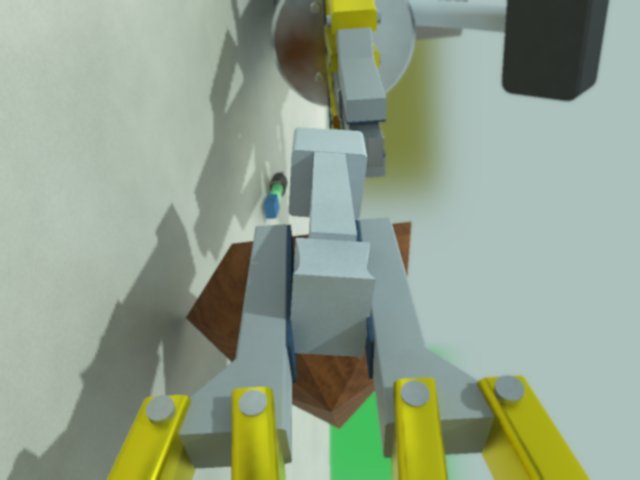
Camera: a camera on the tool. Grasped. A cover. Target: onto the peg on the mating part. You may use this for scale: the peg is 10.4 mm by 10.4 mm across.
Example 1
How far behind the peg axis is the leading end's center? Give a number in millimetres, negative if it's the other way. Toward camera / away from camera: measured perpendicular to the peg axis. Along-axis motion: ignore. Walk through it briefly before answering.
Leading end at (326,160), peg at (367,153)
Gap along the axis ≈ 7.4 mm
Pushed straight on, it lands at (325,150)
Its miss has a component of 10.4 px toward the viewer
Scale that way ≈ 2.89 px/mm
Offset = 10.4 / 2.89 = 3.6 mm
Answer: -3.6
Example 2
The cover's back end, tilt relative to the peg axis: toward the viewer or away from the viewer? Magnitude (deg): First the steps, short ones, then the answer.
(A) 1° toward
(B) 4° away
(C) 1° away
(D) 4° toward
Leading end at (326,160)
50 mm back along its center line: (328,251)
If it were straight, that would be at (334,262)
The difference has a component of 11.4 px toward the viewer
At about 3.55 px/mm, that's 11.4 / 3.55 = 3.2 mm
Its back end leans asin(3.2 / 50) = 4° that way, so its leading end points away from the viewer
Answer: D
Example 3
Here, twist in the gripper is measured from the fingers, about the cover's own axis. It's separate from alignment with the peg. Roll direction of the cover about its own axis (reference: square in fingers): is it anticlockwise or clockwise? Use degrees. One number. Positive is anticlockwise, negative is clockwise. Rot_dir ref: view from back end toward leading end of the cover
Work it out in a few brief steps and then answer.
Across its leading end, its midline runs from (292,158) to (359,163)
Square in the fingers, that would run from (292,162) to (359,159)
So it's rolled about 8° clockwise
Answer: -8
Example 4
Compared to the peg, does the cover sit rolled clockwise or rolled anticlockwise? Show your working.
Across its leading end, its midline runs from (292,158) to (359,163)
Matched to the peg, that would run from (292,162) to (359,159)
So it's rolled about 8° clockwise
Answer: Clockwise
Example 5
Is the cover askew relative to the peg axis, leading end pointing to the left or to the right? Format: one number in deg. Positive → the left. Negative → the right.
-1
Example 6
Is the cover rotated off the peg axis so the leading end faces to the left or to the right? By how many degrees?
1° right
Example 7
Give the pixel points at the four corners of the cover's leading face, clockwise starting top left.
(294,126), (363,131), (355,193), (290,188)
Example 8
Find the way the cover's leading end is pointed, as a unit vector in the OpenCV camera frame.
[0.01, -0.52, 0.85]
